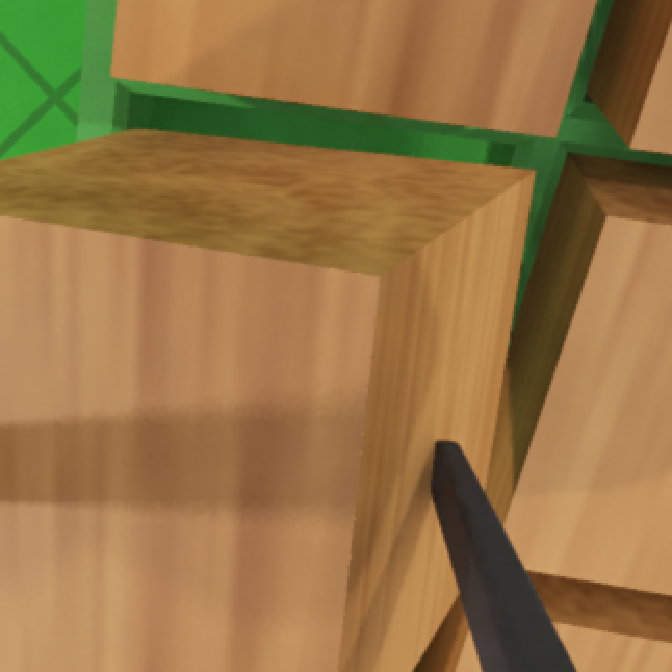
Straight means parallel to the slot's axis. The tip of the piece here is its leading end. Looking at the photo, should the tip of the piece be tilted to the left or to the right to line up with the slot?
To the left.
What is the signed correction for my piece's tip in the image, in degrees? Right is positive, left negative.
-21°
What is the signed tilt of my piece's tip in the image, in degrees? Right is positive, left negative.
21°
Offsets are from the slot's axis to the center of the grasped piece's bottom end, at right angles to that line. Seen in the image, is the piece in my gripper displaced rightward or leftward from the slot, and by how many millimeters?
Rightward, 3 mm
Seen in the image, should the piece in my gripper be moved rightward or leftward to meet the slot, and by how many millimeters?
Leftward, 3 mm
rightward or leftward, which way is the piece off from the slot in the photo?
rightward
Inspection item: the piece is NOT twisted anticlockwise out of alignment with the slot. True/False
False
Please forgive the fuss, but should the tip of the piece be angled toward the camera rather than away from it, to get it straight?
Yes
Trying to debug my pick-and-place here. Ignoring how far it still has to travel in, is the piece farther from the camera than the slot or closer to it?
Closer
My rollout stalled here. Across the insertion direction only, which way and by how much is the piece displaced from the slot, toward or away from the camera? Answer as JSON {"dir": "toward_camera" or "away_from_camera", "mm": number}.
{"dir": "toward_camera", "mm": 2}
